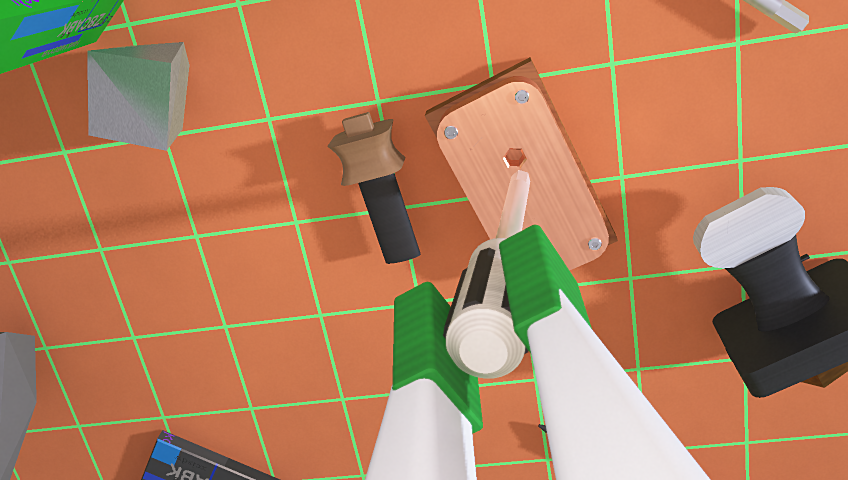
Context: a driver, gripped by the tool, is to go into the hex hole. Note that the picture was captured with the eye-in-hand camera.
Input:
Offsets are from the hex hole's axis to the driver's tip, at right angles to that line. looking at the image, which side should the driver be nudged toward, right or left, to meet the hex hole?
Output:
left

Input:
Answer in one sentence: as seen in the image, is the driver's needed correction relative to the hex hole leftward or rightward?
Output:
Its needed correction is leftward.

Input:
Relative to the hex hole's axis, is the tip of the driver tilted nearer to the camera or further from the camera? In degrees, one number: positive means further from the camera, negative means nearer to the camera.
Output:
2

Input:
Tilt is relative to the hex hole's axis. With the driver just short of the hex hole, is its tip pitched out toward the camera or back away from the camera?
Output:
Back away from the camera

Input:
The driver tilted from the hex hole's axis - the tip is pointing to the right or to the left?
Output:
right

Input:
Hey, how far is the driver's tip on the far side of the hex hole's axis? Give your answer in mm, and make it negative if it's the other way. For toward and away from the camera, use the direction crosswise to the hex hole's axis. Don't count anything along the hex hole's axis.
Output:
3.6

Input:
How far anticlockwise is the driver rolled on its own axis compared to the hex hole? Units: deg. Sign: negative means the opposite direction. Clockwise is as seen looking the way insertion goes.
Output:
-12
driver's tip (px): [520, 178]
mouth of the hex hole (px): [514, 158]
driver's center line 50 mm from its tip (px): [507, 240]
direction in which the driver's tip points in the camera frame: [0.18, -0.38, 0.91]
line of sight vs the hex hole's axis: 17°
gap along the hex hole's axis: 9.4 mm
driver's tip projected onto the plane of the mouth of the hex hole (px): [520, 169]
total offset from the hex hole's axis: 3.8 mm
